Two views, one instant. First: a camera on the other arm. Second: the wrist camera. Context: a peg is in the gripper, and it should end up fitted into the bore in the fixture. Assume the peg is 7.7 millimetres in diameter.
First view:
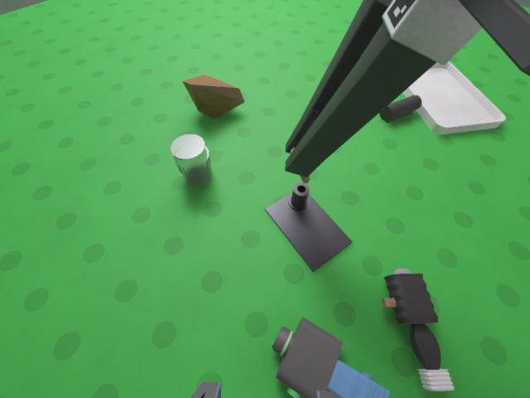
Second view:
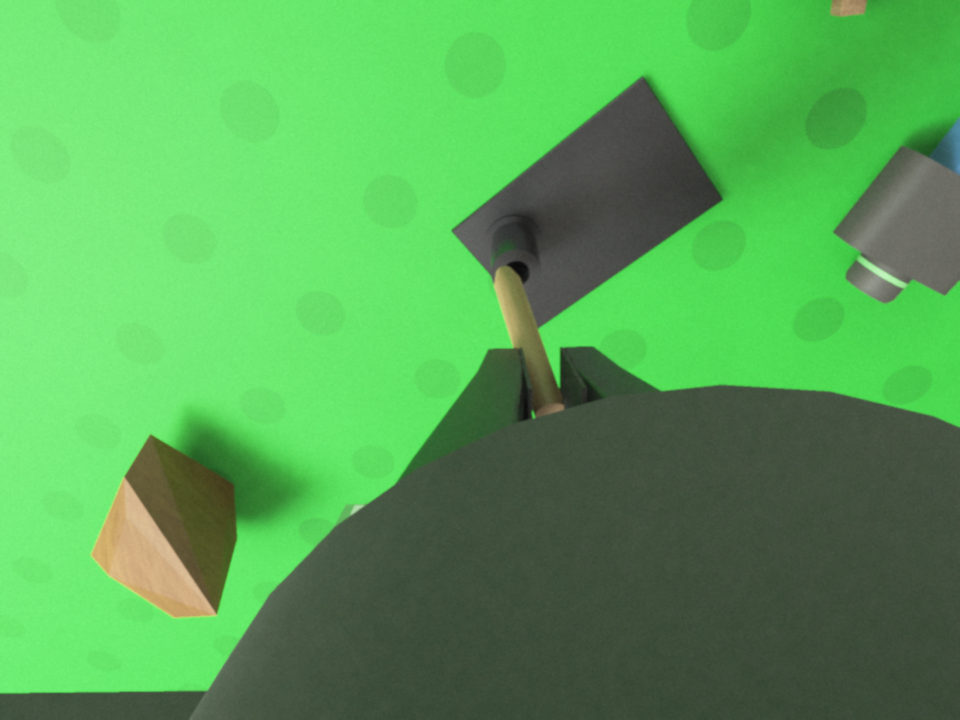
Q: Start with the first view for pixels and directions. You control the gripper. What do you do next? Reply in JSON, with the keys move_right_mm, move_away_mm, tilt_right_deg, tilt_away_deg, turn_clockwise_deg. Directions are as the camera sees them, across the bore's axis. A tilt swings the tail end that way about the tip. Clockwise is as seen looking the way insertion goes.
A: {"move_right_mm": -2.8, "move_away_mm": -4.6, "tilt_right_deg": 14, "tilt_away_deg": 15, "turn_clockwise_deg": 0}
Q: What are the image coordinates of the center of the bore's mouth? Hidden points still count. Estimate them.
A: (301, 188)
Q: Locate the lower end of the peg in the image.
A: (306, 180)
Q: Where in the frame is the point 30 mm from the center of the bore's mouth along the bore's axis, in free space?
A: (306, 168)
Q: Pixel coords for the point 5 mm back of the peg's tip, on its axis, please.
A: (305, 178)
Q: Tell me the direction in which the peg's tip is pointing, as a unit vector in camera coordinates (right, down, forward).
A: [0.29, 0.36, 0.89]
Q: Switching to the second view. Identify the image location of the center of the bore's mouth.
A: (516, 273)
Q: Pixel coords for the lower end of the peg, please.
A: (503, 272)
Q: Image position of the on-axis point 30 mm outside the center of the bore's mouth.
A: (520, 320)
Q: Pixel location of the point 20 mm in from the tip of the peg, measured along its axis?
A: (519, 320)
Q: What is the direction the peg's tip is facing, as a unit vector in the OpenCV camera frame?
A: [-0.19, -0.73, 0.65]
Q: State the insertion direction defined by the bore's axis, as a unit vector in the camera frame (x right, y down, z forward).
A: [0.01, -0.52, 0.85]
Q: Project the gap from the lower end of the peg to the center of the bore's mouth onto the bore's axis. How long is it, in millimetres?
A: 7.5 mm
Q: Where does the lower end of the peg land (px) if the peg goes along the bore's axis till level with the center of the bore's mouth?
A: (503, 262)
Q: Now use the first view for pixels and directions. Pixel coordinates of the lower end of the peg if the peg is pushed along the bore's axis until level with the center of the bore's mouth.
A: (305, 185)
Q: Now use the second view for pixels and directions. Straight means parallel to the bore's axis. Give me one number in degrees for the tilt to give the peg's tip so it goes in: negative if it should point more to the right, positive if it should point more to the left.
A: -10°
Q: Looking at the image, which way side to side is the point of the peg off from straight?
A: Left
